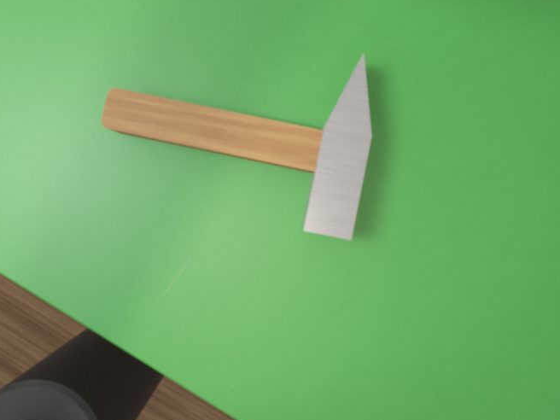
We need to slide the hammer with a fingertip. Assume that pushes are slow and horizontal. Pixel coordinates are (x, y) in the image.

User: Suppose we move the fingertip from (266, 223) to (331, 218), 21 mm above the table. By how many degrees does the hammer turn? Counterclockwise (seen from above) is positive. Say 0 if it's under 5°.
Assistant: 21

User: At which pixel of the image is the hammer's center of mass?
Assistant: (329, 160)

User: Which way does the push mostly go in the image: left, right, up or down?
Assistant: right
